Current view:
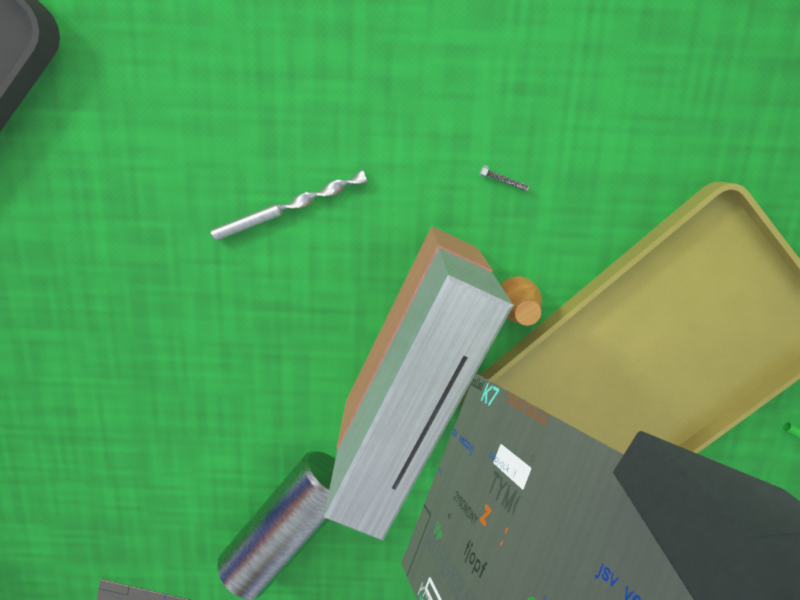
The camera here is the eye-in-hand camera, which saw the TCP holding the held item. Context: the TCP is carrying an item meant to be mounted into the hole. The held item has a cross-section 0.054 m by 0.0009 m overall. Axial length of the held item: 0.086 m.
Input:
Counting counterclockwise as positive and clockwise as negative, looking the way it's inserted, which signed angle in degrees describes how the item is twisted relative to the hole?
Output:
2°

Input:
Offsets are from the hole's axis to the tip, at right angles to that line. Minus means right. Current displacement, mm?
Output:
-2.0 mm

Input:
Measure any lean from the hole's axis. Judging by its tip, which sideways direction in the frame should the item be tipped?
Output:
Right

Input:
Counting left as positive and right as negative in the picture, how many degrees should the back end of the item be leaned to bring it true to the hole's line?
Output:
14°

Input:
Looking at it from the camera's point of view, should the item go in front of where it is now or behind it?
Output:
behind

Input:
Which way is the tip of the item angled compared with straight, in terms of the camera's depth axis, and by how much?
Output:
Away from the camera, 11°
